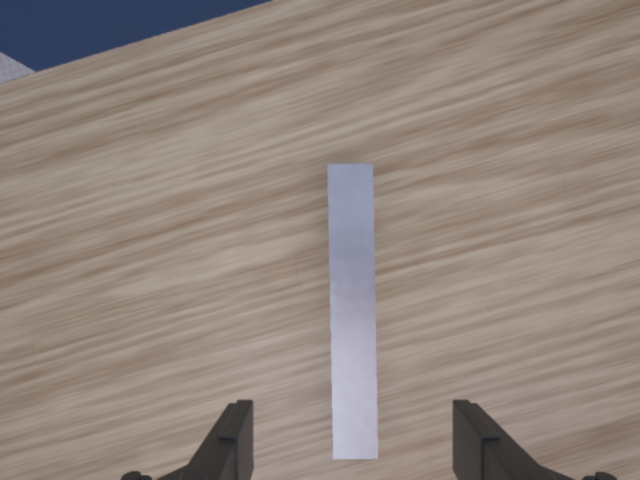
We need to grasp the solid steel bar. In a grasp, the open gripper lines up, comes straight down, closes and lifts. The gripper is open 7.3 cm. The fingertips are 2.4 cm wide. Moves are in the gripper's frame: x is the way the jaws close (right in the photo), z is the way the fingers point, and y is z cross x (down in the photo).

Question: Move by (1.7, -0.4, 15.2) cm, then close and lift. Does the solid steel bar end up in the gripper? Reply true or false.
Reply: false

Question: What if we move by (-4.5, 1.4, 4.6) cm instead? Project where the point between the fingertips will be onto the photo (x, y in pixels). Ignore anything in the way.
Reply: (254, 414)

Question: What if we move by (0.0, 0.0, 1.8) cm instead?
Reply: (349, 411)

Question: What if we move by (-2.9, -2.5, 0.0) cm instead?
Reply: (273, 367)
